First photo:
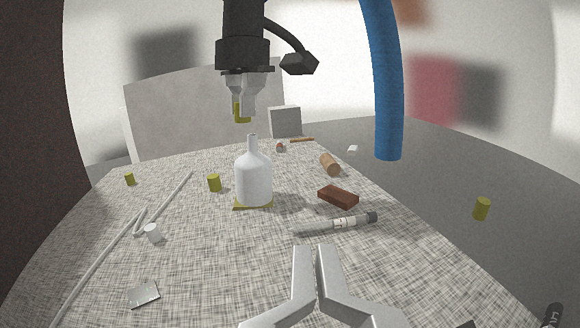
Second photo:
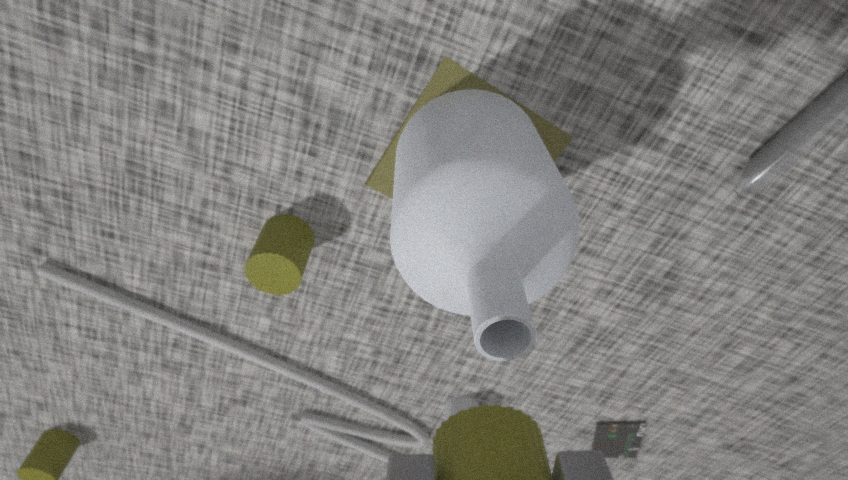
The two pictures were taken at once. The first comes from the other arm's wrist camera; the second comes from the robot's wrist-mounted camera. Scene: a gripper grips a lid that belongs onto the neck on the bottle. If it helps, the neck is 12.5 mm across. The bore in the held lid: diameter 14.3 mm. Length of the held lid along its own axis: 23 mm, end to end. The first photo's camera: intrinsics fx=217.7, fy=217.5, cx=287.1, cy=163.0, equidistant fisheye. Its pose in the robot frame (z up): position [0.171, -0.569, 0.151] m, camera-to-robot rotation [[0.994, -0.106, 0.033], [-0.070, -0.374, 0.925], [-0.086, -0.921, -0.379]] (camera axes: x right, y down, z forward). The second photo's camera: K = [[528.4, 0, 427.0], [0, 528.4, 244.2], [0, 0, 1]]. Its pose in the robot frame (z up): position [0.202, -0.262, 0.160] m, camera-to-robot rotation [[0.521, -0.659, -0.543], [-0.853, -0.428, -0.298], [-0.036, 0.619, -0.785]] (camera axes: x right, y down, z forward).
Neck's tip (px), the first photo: (252, 134)
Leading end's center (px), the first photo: (242, 121)
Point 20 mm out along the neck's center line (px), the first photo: (252, 118)
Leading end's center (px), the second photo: (487, 441)
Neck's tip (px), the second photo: (505, 339)
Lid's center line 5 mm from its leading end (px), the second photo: (490, 465)
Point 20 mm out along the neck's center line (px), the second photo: (523, 422)
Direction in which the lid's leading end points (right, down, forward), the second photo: [-0.02, -0.55, 0.84]
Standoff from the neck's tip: 16.4 mm
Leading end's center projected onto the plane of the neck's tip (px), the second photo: (477, 374)
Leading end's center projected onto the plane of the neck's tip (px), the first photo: (243, 135)

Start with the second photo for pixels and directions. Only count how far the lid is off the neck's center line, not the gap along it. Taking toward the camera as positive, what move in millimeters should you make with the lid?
8.6 mm

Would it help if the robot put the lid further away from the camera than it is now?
No
